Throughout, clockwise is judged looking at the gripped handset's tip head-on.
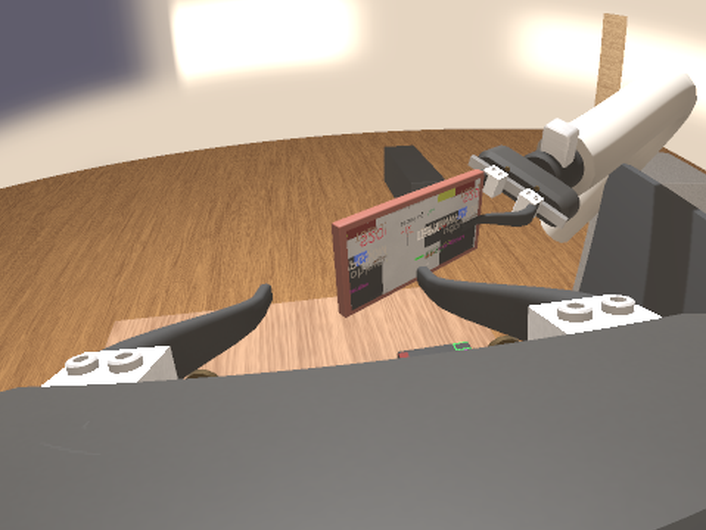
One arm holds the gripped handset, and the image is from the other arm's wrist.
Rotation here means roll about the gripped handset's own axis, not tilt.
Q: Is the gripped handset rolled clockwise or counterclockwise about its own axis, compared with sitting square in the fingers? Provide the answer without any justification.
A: counterclockwise
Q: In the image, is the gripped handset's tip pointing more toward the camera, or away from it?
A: toward
